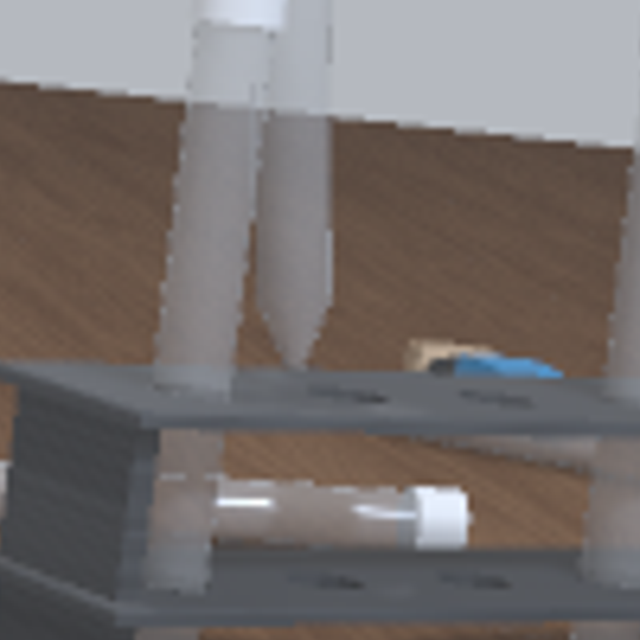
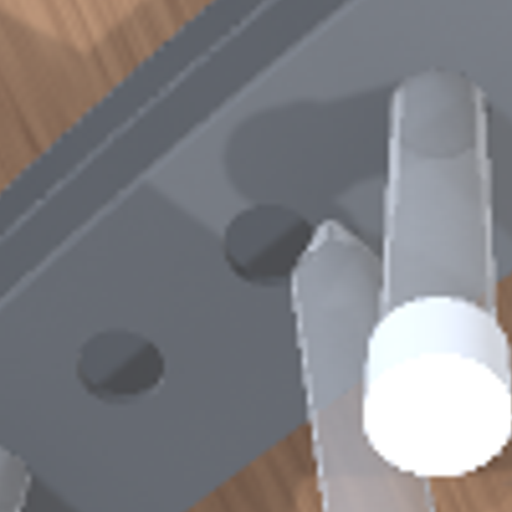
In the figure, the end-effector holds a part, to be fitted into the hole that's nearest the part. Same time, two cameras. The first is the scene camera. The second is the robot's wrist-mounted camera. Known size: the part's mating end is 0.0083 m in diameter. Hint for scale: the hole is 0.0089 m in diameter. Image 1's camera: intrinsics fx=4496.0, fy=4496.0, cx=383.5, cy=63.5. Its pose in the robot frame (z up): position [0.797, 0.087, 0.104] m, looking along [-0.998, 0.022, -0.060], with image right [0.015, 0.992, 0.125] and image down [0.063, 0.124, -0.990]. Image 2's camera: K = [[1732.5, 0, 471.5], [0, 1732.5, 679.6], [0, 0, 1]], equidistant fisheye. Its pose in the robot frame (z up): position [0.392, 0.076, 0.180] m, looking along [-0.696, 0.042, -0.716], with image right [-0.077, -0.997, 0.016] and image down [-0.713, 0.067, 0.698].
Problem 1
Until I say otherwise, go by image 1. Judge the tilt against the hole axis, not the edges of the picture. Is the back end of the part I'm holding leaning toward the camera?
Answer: No.

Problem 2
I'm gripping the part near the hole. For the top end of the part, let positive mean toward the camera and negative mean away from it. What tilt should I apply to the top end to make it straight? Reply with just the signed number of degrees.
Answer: 8.3

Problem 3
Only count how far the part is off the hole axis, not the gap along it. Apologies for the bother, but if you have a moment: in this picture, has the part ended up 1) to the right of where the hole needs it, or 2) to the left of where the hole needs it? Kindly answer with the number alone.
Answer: 2

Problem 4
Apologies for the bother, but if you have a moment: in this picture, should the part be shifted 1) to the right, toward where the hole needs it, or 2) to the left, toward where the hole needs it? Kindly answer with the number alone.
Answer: 1

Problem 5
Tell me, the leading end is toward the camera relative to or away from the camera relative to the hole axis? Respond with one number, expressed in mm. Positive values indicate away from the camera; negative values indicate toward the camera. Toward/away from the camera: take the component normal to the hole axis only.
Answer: -3

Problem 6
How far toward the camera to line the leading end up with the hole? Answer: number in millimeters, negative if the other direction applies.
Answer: -3
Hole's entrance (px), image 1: (347, 395)
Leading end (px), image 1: (294, 366)
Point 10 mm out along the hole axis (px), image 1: (358, 303)
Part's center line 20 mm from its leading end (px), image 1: (292, 181)
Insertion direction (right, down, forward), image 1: [-0.13, 0.99, 0.06]
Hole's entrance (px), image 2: (270, 246)
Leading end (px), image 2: (330, 229)
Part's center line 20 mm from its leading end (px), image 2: (355, 374)
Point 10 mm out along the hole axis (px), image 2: (261, 302)
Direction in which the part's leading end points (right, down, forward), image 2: [-0.16, -0.78, 0.61]
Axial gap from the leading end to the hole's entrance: 3 mm
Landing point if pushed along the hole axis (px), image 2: (331, 215)
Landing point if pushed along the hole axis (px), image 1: (291, 391)
